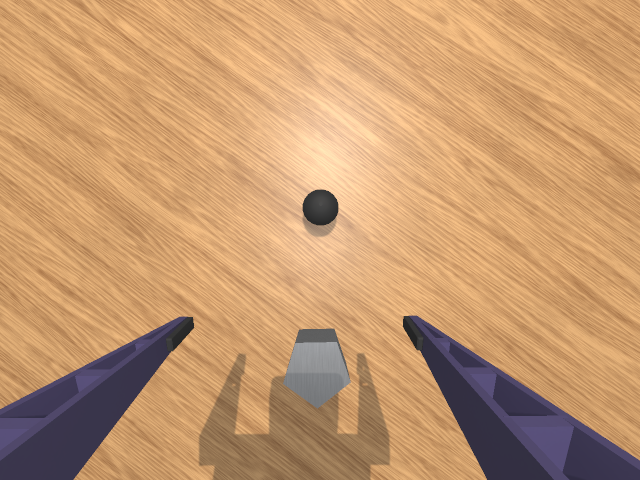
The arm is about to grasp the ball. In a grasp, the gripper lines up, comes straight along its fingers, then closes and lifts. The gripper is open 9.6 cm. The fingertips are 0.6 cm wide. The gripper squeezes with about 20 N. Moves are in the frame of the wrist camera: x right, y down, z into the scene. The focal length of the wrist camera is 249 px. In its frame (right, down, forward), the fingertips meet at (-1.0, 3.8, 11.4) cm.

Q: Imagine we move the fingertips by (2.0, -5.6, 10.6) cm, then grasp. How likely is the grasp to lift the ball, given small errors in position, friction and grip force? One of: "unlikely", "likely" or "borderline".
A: borderline

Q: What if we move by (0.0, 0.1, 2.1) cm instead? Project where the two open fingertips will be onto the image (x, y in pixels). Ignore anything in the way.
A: (214, 310) and (390, 309)

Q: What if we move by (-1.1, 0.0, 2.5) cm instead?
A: (197, 307) and (368, 306)

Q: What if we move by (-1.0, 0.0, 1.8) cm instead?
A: (193, 310) and (373, 309)
